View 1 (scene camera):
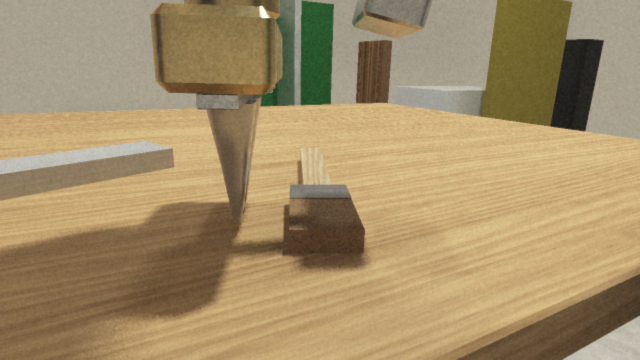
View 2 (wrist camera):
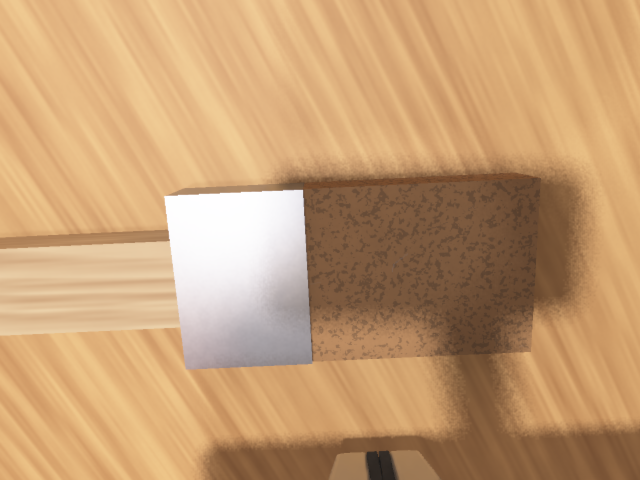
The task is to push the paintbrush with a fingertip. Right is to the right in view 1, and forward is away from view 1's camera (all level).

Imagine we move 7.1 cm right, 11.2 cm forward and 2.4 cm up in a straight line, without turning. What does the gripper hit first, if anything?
Nothing
